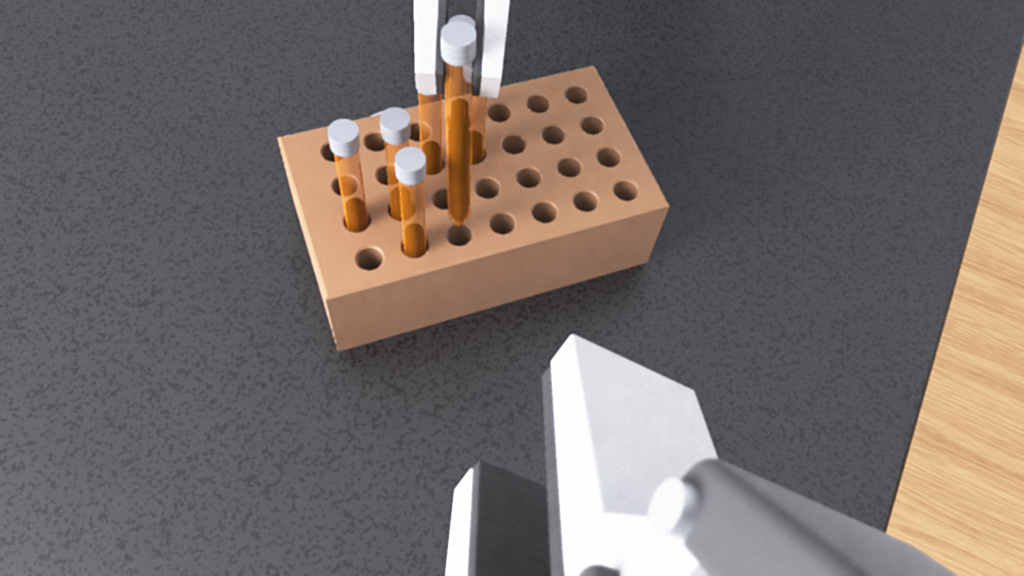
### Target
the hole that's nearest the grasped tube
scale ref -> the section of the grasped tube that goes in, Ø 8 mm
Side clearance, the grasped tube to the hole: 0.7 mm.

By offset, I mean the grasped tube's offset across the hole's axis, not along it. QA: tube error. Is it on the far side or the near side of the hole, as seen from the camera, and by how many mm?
Far side, 1 mm

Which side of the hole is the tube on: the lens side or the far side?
the far side
